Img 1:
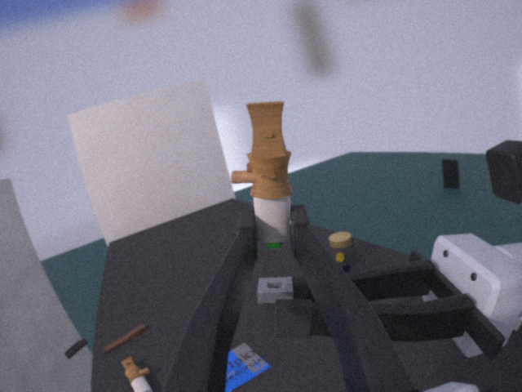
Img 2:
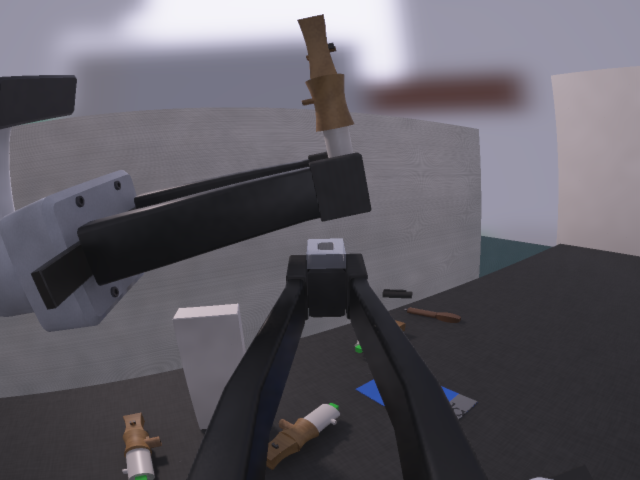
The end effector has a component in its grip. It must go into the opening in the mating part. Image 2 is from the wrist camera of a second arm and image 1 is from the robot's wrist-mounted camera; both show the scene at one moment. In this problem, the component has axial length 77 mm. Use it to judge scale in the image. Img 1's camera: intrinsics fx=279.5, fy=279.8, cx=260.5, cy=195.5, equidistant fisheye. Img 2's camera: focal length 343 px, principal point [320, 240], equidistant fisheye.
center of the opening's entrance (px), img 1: [275, 284]
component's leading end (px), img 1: [274, 245]
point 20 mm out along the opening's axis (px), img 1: [273, 252]
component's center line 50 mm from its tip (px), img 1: [269, 158]
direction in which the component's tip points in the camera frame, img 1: [0.07, 0.92, 0.40]
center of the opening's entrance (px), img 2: [325, 246]
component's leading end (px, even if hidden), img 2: [350, 203]
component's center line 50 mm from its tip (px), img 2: [326, 84]
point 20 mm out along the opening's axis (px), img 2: [324, 201]
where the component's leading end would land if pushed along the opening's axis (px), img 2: [350, 245]
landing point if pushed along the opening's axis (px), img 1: [276, 275]
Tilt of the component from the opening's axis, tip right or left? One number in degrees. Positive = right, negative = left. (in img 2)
10
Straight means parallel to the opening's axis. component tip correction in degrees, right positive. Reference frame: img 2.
-10
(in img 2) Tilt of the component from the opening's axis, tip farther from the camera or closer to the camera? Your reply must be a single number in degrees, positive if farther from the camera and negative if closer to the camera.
1
